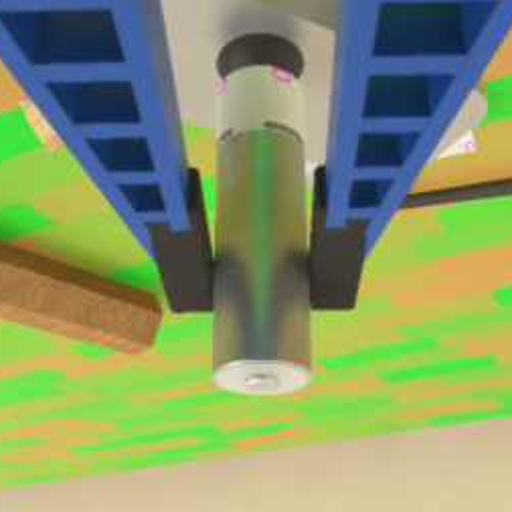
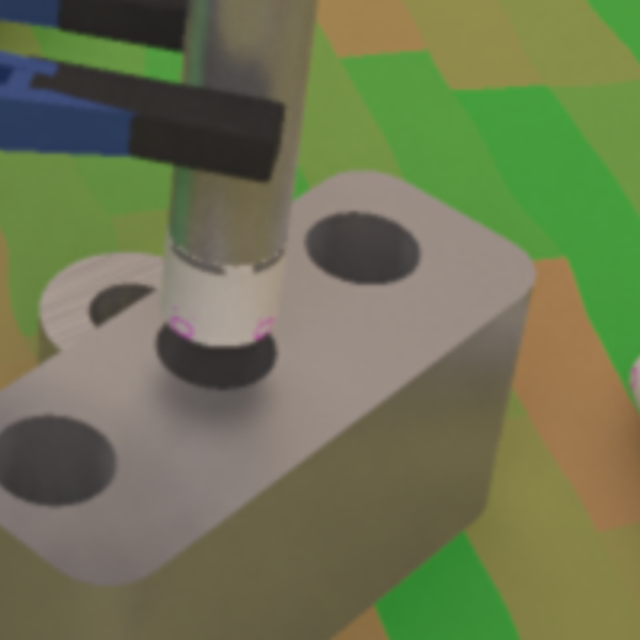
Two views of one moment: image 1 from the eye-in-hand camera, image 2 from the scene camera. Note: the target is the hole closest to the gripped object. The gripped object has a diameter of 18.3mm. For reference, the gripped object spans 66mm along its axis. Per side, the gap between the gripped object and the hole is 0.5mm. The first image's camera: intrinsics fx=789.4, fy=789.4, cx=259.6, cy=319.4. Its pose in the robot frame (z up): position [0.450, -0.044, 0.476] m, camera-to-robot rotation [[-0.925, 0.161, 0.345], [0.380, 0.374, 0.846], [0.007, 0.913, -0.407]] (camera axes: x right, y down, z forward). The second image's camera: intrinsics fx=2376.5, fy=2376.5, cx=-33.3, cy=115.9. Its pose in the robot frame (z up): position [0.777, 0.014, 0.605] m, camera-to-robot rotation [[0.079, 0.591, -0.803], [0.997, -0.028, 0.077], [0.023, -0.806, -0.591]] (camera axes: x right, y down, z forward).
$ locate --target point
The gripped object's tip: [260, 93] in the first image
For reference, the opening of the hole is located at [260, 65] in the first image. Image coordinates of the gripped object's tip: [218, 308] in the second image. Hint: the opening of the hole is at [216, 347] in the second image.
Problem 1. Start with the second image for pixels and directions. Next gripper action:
It's lined up and straight, so push it straight in.
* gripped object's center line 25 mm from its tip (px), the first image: [260, 192]
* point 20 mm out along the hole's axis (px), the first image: [260, 140]
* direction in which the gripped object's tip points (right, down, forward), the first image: [-0.01, -0.91, 0.41]
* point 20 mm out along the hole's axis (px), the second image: [227, 249]
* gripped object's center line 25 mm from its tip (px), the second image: [232, 182]
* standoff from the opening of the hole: 8.1 mm
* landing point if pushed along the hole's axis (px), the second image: [214, 347]
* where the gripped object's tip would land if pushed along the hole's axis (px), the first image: [259, 64]
